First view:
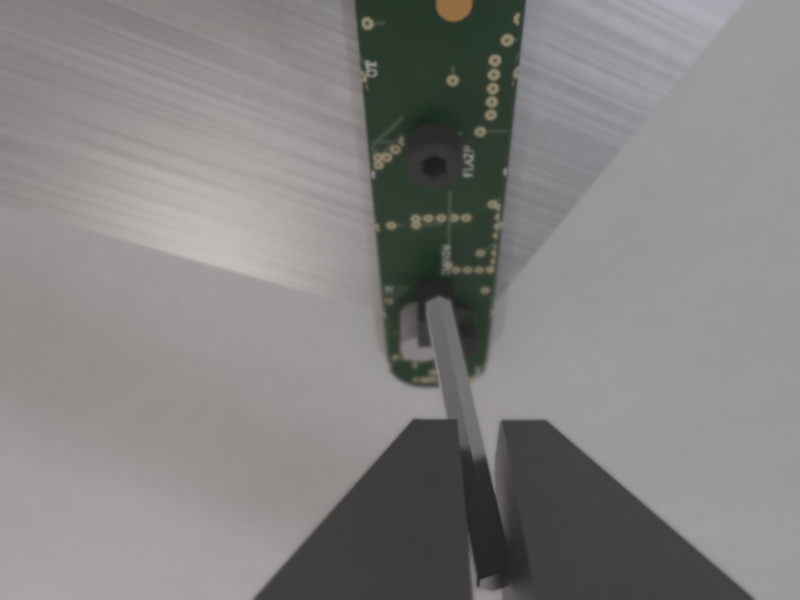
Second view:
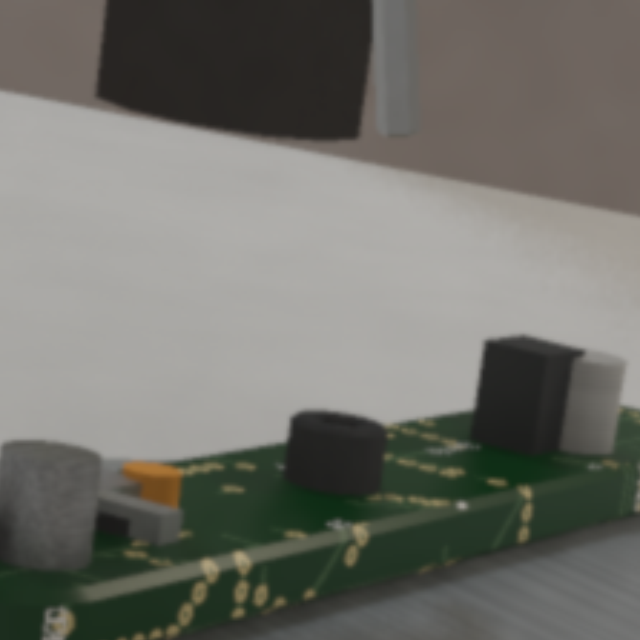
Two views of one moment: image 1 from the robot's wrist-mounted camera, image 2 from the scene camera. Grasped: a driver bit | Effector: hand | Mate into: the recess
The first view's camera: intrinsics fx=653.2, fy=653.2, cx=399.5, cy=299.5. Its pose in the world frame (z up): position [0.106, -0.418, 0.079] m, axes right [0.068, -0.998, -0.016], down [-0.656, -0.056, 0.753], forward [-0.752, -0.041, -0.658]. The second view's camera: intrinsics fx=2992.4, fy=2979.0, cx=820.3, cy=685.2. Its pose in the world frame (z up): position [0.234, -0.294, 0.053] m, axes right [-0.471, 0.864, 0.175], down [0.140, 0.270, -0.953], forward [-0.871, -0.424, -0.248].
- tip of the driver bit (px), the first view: (437, 305)
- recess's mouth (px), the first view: (434, 168)
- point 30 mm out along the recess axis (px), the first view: (440, 352)
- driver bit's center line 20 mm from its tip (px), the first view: (468, 451)
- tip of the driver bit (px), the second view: (398, 133)
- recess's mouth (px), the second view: (340, 420)
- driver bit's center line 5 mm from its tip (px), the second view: (396, 64)
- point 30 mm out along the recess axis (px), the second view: (396, 17)
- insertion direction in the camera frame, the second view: [-0.18, 0.95, 0.25]
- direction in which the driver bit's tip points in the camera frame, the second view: [-0.02, 0.94, 0.34]
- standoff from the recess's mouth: 21.6 mm
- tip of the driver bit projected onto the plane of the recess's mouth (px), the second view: (358, 417)
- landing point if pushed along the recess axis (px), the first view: (434, 184)
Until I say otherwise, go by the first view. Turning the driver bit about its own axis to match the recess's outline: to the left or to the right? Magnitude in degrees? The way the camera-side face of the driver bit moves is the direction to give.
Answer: 1.2° left
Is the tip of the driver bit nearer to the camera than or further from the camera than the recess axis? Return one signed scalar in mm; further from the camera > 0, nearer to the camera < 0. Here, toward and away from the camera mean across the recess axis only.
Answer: 2.6
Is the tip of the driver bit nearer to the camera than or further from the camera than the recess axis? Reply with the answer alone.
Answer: further
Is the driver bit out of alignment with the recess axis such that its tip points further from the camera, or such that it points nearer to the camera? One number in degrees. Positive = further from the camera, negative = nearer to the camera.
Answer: 8.2
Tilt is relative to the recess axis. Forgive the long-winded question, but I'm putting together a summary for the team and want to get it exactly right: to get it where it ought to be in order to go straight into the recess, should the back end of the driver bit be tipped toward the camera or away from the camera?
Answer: Away
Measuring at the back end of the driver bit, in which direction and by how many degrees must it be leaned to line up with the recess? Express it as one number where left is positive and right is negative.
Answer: +6.6°
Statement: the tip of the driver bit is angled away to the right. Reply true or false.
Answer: false
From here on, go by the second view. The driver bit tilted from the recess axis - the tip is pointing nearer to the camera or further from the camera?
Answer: further
